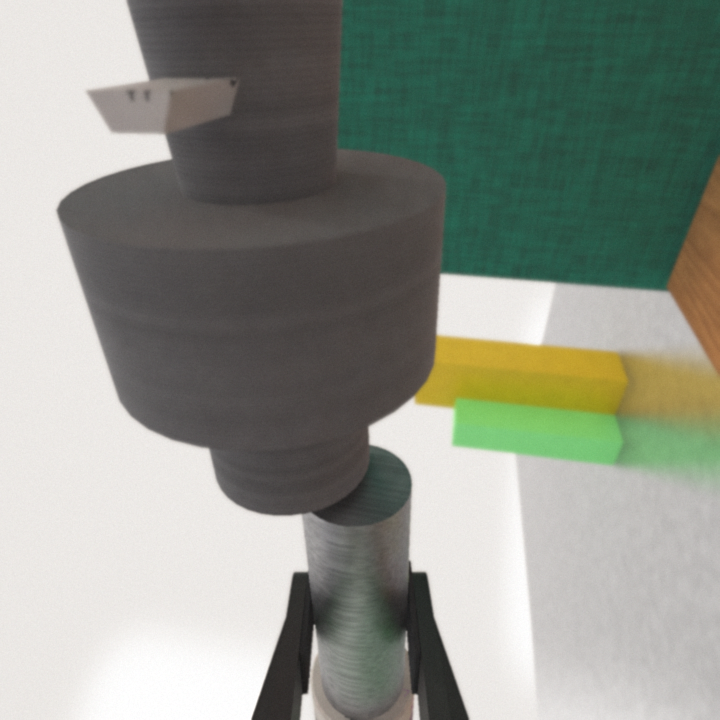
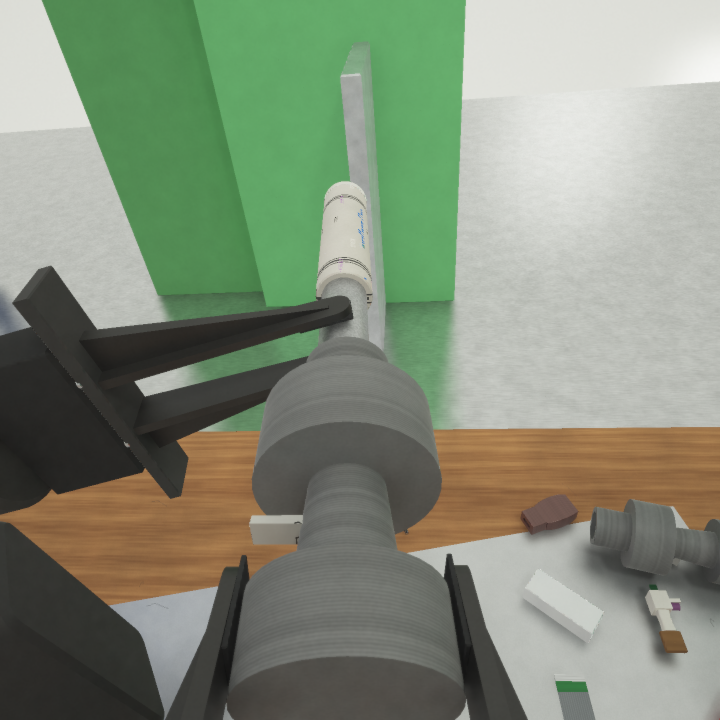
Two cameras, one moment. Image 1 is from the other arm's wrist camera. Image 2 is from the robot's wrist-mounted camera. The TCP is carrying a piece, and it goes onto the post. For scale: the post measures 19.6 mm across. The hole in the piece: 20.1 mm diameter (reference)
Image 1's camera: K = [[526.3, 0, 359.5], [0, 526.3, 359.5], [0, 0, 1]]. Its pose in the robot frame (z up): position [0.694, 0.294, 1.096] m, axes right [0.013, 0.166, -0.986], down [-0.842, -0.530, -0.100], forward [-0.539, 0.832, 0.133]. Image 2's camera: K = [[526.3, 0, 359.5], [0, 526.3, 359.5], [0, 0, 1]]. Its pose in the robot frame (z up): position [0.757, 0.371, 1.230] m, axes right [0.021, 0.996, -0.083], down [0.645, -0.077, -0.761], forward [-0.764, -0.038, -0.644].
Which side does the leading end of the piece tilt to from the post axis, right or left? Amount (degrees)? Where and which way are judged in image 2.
0 deg

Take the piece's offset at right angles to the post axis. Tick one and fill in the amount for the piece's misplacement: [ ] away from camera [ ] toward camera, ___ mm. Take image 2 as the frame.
Toward camera, 12 mm

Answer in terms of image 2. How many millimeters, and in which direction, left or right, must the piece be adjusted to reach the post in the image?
1 mm, left

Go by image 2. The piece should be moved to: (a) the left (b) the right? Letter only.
a
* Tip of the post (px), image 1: (355, 481)
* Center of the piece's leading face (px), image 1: (293, 457)
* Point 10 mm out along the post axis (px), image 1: (353, 436)
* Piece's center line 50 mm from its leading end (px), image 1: (257, 164)
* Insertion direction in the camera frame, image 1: [0.02, 0.85, 0.53]
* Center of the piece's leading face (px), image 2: (347, 370)
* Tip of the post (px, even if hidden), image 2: (343, 394)
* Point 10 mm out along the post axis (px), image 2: (342, 414)
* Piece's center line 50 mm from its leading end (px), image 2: (347, 497)
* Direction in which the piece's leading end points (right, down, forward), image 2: [-0.02, -0.62, 0.79]
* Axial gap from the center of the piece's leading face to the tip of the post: 2 mm
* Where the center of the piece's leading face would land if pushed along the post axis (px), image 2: (347, 367)
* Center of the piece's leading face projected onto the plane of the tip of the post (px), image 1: (294, 464)

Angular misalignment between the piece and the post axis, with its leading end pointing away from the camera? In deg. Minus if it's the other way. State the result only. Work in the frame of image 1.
0
